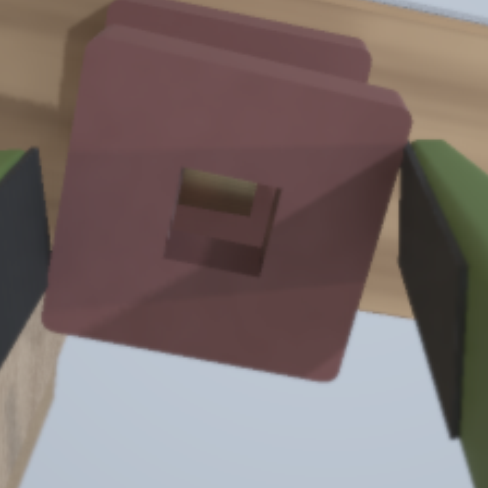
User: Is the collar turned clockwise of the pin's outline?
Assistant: Yes.

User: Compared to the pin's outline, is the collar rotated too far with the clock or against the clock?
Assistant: with

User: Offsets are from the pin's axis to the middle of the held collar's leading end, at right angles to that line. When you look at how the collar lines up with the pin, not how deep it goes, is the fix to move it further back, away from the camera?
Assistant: No

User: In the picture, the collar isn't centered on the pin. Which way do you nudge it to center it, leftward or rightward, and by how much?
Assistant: Leftward, 2.1 mm

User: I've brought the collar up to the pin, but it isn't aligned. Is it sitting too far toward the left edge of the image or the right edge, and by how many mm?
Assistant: The right edge, 2.1 mm

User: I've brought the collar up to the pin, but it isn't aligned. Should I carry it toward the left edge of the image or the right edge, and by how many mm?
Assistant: The left edge, 2.1 mm

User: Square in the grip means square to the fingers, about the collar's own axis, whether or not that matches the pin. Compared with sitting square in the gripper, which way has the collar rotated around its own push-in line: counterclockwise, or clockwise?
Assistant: It has rotated clockwise, by 15 degrees.

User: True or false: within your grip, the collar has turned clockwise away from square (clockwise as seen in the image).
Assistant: True

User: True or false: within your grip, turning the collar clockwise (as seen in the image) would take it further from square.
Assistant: True
